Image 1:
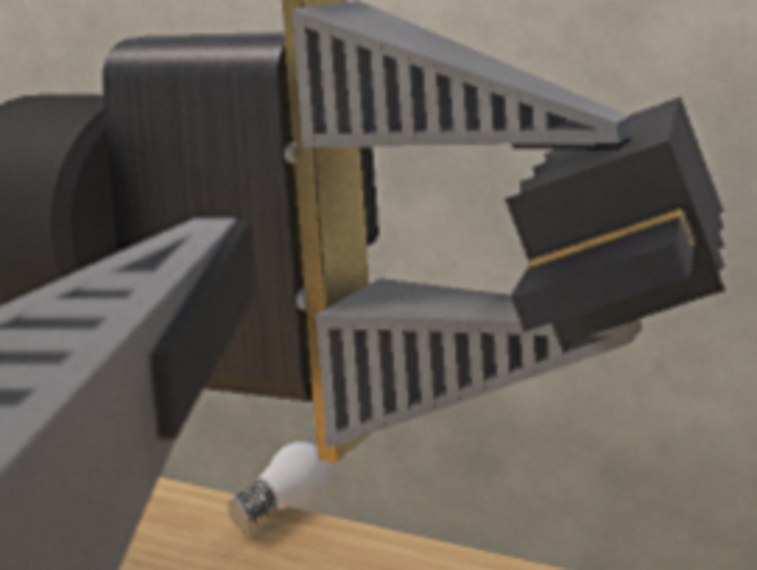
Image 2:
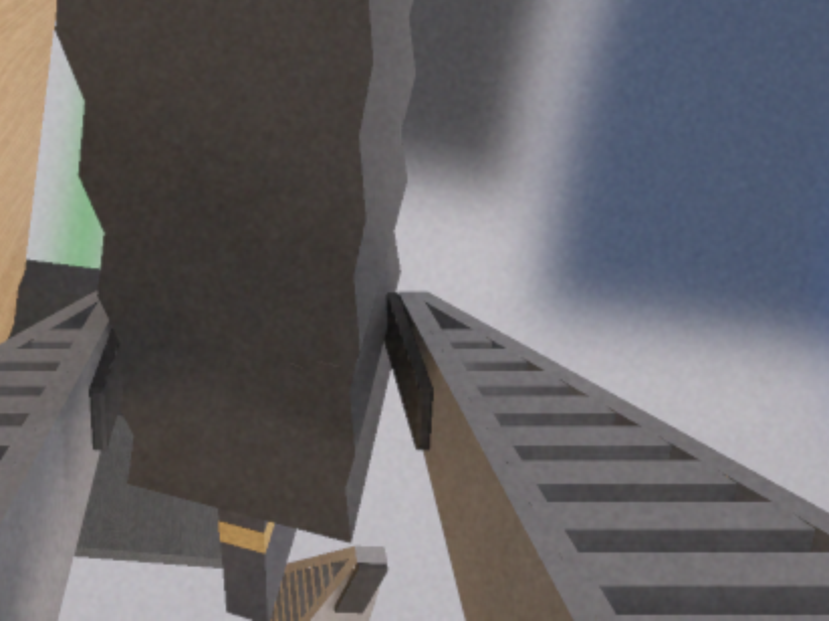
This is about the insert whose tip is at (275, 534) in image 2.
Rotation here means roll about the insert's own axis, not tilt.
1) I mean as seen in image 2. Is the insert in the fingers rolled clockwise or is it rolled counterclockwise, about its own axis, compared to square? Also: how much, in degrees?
clockwise, 17.4 degrees
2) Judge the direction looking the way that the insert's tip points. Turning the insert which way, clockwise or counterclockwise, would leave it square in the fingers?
counterclockwise
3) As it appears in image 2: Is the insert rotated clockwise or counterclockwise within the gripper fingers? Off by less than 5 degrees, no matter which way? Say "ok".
clockwise
